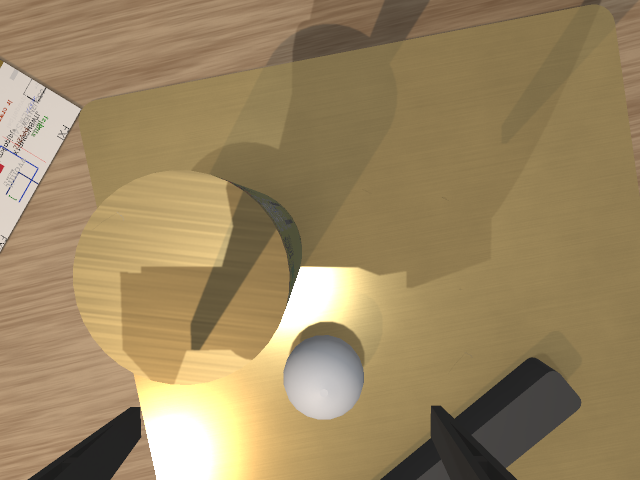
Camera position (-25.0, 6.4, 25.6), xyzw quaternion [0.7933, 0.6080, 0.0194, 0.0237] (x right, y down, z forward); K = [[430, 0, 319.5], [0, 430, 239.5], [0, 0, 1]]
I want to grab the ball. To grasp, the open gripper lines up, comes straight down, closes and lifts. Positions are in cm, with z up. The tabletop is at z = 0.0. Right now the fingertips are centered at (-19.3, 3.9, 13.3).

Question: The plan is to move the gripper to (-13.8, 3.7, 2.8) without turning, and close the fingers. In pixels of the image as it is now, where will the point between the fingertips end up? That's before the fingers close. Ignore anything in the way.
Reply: (322, 424)

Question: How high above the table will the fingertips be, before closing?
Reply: 2.8 cm

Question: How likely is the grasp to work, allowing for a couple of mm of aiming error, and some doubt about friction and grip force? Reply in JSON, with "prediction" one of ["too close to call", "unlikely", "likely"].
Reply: {"prediction": "unlikely"}
